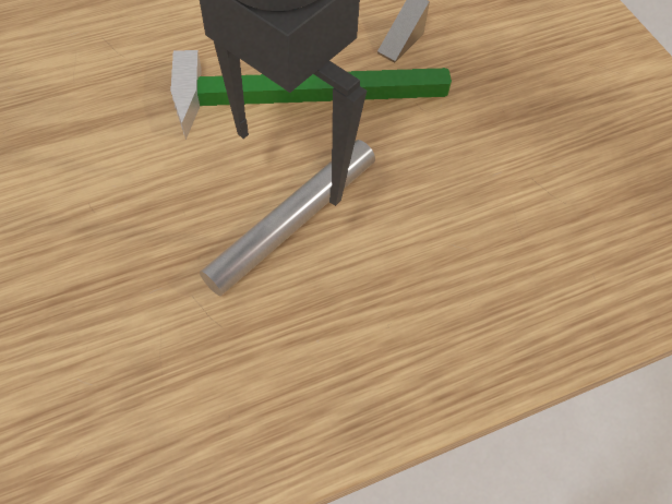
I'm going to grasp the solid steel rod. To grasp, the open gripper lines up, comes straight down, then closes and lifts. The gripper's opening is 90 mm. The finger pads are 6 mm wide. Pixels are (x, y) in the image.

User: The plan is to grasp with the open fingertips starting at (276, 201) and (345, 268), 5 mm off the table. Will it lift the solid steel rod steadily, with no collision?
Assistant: Yes.
